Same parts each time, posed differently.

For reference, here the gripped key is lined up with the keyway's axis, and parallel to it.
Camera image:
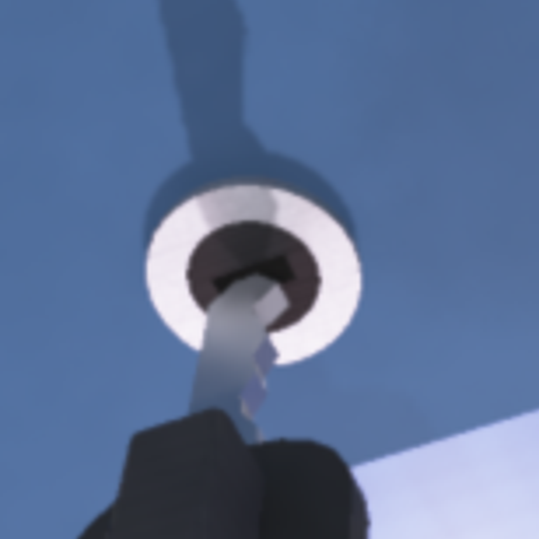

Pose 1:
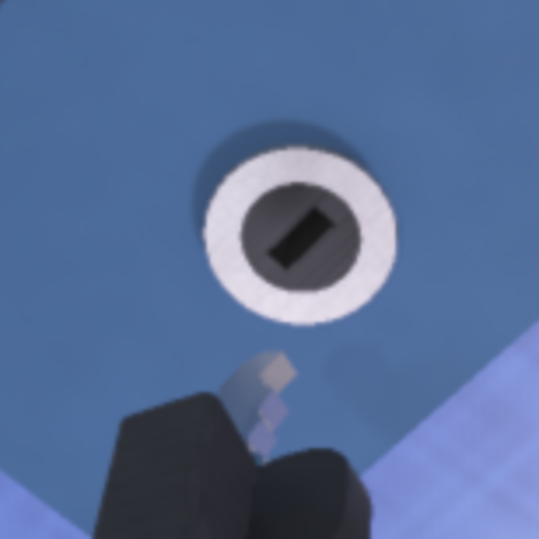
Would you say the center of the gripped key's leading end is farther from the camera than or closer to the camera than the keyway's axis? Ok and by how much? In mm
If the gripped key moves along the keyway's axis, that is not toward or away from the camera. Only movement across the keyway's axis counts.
farther, 5.1 mm

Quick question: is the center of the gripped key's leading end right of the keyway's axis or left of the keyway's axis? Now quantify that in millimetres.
left, 2.2 mm

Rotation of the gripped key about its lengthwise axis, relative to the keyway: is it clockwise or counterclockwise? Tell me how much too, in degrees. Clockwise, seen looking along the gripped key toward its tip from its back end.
clockwise, 16°

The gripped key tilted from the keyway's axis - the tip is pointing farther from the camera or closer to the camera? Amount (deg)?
farther, 5°
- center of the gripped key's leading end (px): (261, 367)
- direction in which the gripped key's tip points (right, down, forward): [-0.01, -0.40, 0.92]
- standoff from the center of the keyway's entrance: 21.9 mm

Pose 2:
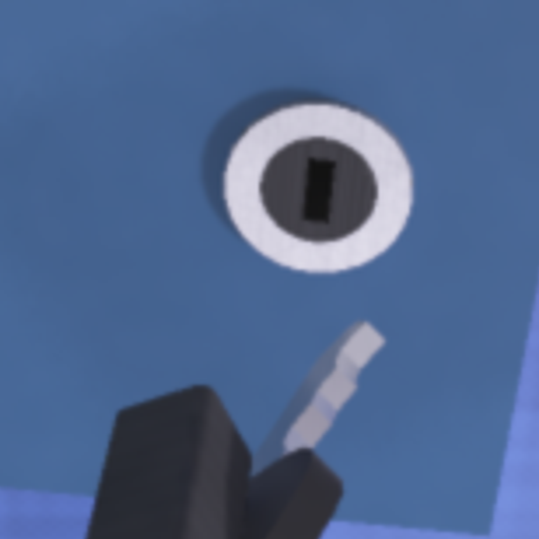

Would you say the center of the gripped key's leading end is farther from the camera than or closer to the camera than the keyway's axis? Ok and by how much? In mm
farther, 0.7 mm

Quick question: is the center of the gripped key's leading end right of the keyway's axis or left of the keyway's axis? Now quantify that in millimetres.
right, 5.9 mm

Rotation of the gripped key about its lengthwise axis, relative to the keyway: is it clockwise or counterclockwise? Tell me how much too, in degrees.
clockwise, 38°
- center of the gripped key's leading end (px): (360, 335)
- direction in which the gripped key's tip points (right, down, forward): [0.27, -0.50, 0.82]
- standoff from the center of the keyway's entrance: 29.7 mm

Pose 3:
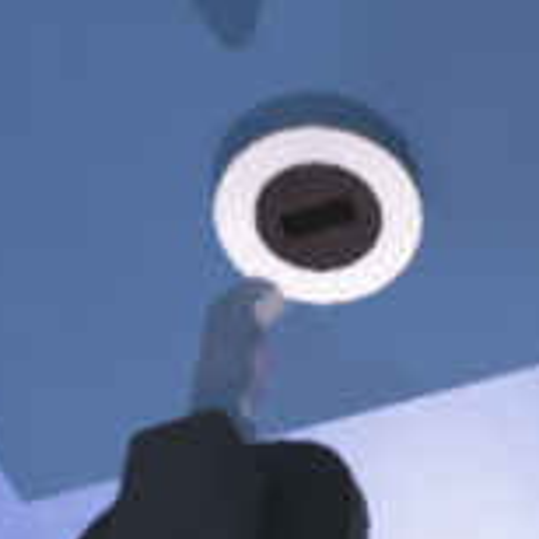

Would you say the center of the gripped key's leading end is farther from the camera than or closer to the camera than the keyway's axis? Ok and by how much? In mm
farther, 2.7 mm

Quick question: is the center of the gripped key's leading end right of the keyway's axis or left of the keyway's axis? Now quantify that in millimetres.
left, 5.7 mm

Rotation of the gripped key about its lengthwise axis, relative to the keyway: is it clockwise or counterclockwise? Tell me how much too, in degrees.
counterclockwise, 2°

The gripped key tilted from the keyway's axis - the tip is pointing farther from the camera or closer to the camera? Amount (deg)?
farther, 2°
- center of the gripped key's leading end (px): (252, 289)
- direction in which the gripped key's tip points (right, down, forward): [0.00, -0.58, 0.82]
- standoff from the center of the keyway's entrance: 10.7 mm

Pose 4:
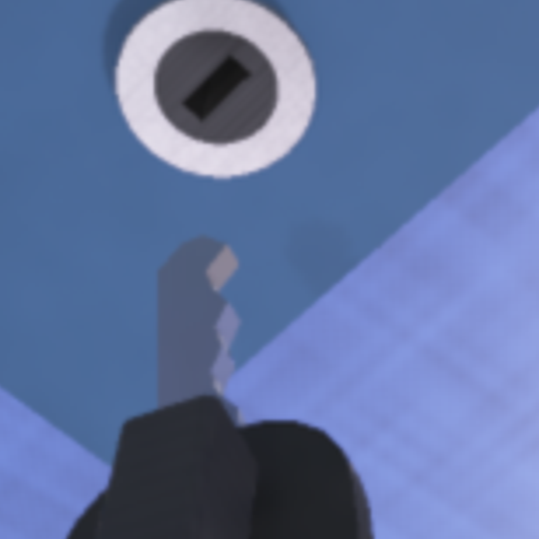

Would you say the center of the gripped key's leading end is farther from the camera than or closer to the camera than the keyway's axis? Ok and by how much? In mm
farther, 5.1 mm

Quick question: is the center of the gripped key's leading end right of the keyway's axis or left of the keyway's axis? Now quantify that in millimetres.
right, 1.1 mm

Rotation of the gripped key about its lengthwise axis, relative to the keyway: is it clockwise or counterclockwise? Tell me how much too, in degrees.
clockwise, 23°

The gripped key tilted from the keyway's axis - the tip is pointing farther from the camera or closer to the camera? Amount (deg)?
closer, 6°
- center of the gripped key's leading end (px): (198, 249)
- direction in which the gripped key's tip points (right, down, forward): [-0.12, -0.66, 0.74]
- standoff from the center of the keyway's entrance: 26.6 mm

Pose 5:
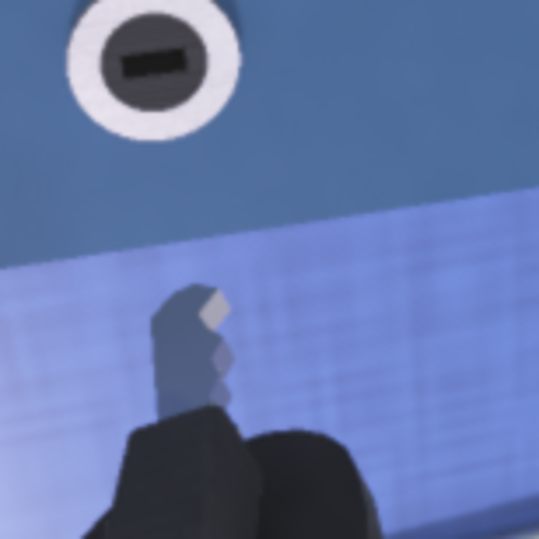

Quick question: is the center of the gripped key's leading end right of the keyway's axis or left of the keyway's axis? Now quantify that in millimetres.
left, 3.1 mm

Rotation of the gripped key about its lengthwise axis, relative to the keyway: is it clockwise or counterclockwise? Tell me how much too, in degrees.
counterclockwise, 20°

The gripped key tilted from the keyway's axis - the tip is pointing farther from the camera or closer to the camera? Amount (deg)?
farther, 2°
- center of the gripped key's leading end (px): (190, 298)
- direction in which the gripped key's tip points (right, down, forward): [-0.17, -0.55, 0.82]
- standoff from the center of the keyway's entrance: 56.2 mm
